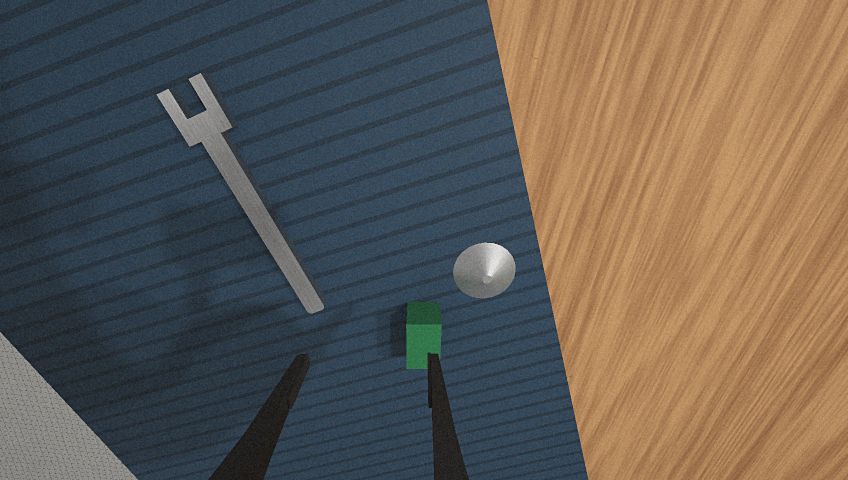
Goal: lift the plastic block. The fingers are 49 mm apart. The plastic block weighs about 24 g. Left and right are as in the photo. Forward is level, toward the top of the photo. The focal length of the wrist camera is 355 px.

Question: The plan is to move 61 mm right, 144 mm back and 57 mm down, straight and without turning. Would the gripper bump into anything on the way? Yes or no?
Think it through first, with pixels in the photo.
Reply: Path of the gripper's tip: (368, 358) to (475, 463)
Height above the table: 114 mm to 57 mm
Nothing is in the way.
Answer: No

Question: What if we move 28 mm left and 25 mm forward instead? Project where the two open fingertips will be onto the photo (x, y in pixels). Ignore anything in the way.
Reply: (230, 307) and (356, 306)

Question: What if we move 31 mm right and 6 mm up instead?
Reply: (381, 368) and (503, 367)

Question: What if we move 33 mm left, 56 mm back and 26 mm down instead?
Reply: (275, 408) and (366, 407)

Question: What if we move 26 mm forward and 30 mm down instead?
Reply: (321, 269) and (426, 269)
